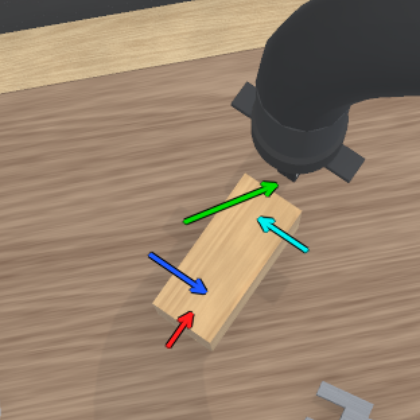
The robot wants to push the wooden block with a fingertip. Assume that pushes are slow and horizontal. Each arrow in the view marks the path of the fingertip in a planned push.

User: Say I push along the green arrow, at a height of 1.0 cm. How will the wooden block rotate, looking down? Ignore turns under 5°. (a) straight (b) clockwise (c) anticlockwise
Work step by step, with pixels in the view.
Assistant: The push goes from (185, 221) to (275, 185).
In the view, it goes mostly right.
The center of mass is at (228, 264).
The push's line passes above the center of mass.
Pushing right, above the center of mass, turns it clockwise.
Answer: b
